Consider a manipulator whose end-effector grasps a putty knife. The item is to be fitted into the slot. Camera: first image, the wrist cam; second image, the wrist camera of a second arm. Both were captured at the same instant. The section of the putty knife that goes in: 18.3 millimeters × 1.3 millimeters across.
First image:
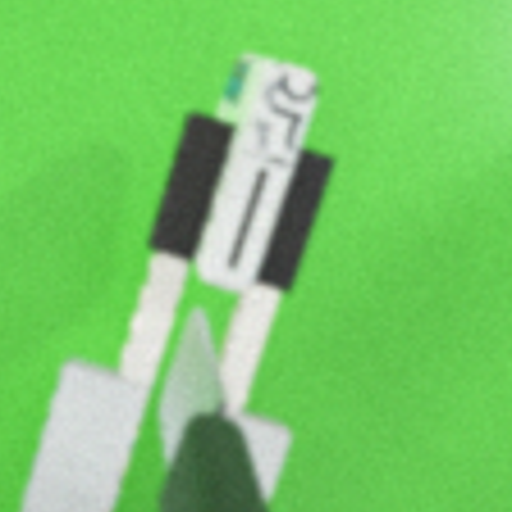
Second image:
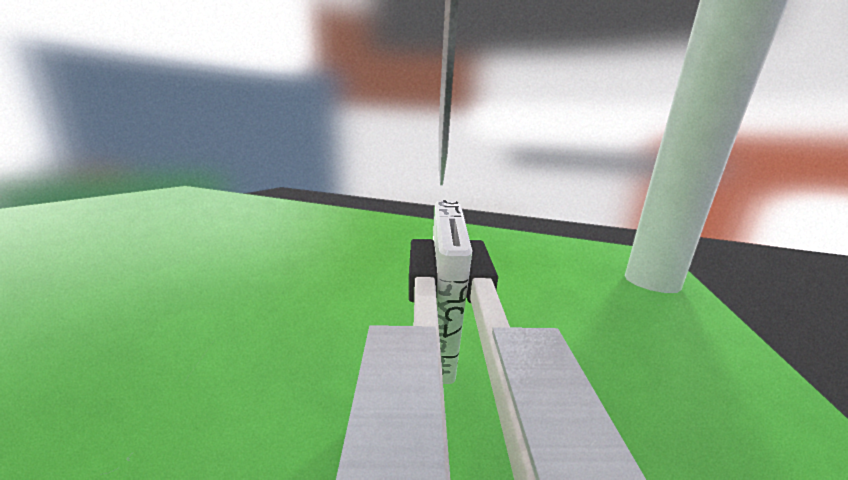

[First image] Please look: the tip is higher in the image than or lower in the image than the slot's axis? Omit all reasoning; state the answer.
Lower
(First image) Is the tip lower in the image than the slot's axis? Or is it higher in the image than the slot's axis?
Lower
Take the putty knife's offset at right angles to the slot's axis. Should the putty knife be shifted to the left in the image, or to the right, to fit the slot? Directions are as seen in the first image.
It should be shifted to the right.
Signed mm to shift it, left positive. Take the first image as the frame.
-14 mm
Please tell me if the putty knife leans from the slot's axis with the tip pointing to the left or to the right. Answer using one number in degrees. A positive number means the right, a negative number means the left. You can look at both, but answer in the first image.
0
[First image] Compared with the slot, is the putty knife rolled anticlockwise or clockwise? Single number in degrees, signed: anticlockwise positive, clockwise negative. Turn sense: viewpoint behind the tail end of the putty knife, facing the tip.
-1
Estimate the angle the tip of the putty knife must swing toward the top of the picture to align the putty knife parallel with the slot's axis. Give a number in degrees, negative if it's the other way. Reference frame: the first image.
-1
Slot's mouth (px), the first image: (247, 220)
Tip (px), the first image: (179, 350)
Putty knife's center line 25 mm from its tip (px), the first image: (185, 385)
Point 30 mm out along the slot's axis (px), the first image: (263, 243)
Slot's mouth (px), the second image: (454, 231)
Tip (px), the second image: (440, 175)
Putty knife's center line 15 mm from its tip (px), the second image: (444, 108)
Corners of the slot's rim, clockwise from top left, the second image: (448, 218), (455, 218), (460, 246), (453, 246)
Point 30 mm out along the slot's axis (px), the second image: (462, 142)
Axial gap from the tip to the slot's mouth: 27 mm
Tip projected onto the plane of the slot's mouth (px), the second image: (435, 268)
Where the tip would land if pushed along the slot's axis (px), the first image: (172, 319)
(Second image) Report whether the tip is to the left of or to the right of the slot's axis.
Left
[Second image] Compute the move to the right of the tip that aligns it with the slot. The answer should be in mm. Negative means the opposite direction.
5
